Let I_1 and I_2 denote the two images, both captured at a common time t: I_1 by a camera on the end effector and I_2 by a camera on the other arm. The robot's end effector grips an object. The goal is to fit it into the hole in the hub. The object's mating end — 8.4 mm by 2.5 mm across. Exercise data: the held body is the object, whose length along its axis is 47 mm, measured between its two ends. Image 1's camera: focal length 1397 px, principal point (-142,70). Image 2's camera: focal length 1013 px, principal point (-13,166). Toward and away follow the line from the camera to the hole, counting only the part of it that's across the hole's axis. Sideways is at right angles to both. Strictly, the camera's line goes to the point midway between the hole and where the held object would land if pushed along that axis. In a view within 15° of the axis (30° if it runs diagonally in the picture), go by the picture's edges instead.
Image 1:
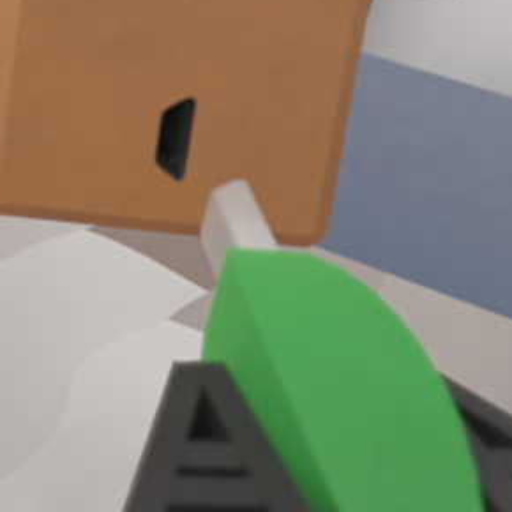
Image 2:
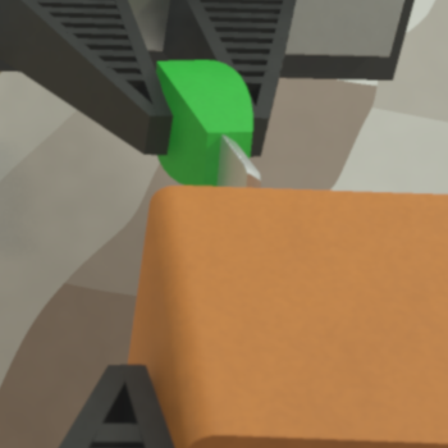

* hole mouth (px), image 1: (174,138)
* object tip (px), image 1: (217,211)
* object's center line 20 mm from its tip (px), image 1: (281,355)
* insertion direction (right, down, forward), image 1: [0.06, -0.23, 0.97]
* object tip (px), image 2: (252,195)
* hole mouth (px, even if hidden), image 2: (286,318)
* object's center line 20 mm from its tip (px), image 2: (214,141)
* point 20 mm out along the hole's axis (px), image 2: (257,211)
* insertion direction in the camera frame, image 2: [-0.04, 0.60, -0.80]
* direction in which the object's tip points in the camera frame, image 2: [0.06, 0.39, -0.92]
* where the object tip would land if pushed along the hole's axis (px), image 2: (286,318)
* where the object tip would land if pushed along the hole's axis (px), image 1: (174,138)
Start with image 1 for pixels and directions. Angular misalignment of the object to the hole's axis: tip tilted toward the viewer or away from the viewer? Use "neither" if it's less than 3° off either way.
toward
